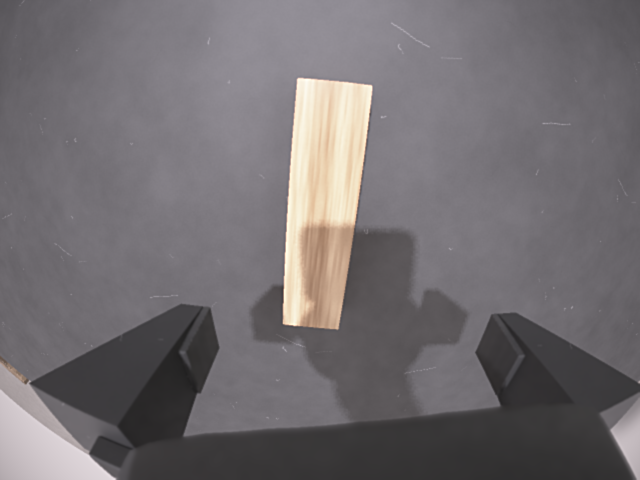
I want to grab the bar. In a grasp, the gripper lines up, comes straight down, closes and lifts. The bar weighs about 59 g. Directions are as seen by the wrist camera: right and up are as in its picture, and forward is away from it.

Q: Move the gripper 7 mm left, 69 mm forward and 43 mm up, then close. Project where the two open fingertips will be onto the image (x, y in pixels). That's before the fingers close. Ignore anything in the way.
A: (246, 211) and (407, 217)

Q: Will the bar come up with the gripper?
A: Yes.

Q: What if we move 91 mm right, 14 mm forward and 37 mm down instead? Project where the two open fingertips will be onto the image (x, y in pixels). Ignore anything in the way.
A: (462, 396) and (592, 367)

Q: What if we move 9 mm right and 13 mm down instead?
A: (245, 366) and (498, 364)
